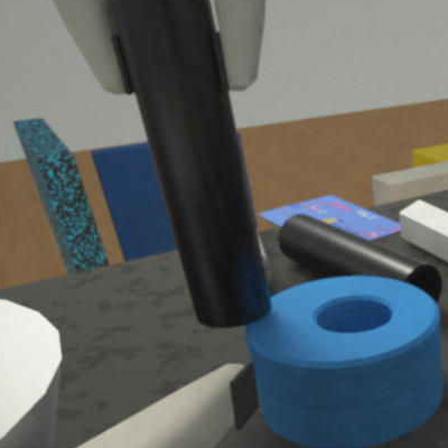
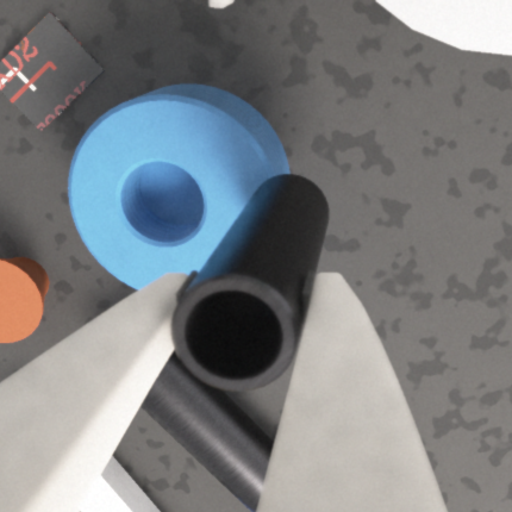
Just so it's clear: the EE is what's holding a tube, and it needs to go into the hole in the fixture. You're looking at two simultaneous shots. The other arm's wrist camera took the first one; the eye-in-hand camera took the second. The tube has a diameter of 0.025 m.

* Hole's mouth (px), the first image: [354, 313]
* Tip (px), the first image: [234, 310]
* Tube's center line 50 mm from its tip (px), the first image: [199, 163]
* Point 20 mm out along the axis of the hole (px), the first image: [347, 259]
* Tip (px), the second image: [289, 213]
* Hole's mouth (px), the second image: [161, 203]
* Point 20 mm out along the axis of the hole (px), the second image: [142, 220]
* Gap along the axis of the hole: 2 mm
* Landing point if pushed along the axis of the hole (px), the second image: [290, 211]
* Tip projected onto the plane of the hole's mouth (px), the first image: [235, 316]

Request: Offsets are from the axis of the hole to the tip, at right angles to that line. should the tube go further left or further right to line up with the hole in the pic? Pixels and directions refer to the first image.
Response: further right

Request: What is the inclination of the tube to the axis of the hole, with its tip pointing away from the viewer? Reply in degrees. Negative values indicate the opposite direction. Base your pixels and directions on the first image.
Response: 1

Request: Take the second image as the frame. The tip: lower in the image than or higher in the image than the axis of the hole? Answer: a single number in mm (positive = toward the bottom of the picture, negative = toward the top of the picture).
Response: 2
